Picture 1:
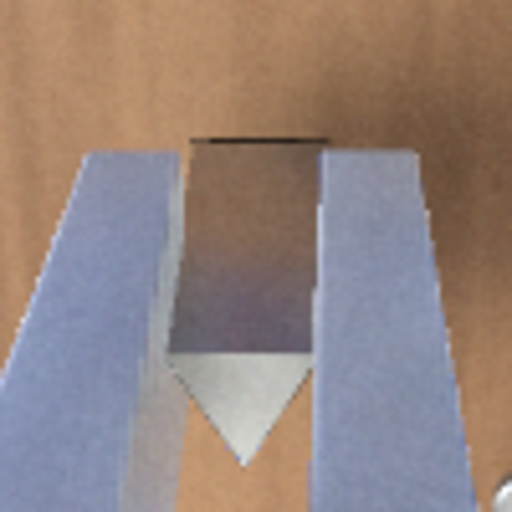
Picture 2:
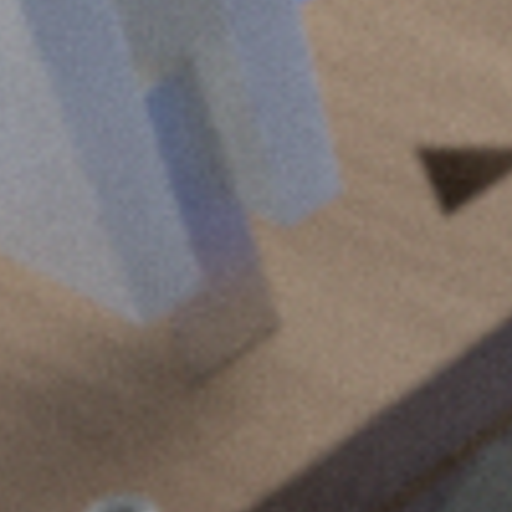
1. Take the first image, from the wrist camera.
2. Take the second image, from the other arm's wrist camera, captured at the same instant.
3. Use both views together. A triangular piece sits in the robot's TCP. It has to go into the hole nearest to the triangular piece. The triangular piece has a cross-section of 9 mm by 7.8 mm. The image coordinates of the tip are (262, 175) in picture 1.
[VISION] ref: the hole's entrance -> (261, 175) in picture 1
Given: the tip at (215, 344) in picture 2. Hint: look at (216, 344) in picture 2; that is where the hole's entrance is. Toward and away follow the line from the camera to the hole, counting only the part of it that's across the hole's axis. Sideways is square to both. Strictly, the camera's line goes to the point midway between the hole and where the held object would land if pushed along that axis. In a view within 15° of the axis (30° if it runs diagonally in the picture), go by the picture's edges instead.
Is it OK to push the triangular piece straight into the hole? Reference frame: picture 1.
Yes. It's lined up and straight, so guide it straight in.
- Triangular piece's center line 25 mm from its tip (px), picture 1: (243, 388)
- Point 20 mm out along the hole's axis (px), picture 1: (246, 338)
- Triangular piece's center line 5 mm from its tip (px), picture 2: (199, 293)
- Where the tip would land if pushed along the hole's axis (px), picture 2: (216, 345)
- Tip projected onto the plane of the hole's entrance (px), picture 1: (262, 174)
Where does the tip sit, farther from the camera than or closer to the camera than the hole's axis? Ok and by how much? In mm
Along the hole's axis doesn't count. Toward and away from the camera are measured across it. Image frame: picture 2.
Closer, 0.1 mm
